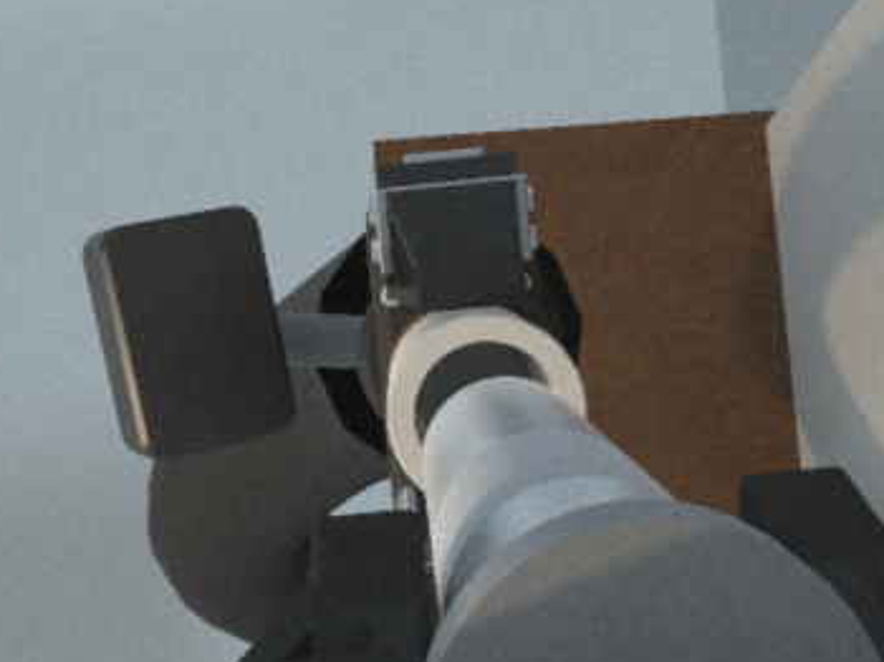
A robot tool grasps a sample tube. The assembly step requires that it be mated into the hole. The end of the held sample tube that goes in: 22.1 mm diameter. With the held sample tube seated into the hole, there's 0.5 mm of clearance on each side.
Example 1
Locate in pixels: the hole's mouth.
[487, 414]
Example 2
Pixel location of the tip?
[505, 458]
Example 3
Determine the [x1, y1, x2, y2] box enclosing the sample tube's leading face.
[430, 384, 579, 532]
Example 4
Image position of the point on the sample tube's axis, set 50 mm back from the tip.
[543, 533]
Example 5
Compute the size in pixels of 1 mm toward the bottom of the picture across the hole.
6.4
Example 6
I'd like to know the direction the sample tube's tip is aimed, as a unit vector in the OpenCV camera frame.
[-0.01, -0.14, 0.99]
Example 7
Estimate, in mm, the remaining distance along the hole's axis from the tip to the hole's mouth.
Hard to tell when looking along the axis: roughly 27 to 50 mm. A look from the side would help.
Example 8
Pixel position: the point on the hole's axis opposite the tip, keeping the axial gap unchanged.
[503, 443]
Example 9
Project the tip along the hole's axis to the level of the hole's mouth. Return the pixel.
[489, 427]
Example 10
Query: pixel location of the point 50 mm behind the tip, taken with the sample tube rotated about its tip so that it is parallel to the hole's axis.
[543, 533]
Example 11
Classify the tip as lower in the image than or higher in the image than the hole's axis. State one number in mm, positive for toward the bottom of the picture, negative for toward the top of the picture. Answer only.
2.0
